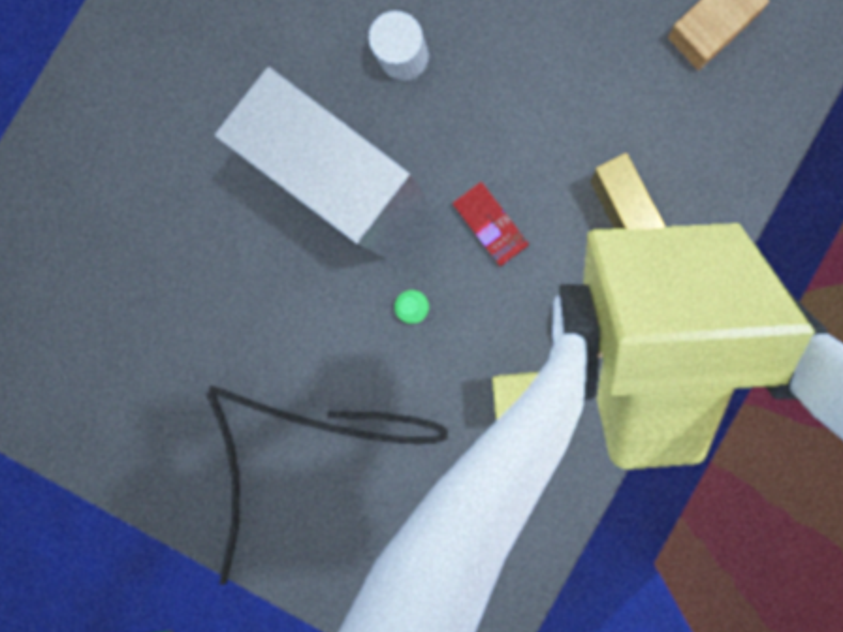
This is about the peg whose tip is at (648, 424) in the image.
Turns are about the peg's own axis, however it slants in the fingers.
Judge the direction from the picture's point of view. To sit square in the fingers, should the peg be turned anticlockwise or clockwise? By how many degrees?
4.8 degrees clockwise
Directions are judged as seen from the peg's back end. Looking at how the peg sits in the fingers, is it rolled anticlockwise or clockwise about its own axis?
Anticlockwise
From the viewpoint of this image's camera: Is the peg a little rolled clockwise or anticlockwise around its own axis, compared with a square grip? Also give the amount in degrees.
4.8 degrees anticlockwise
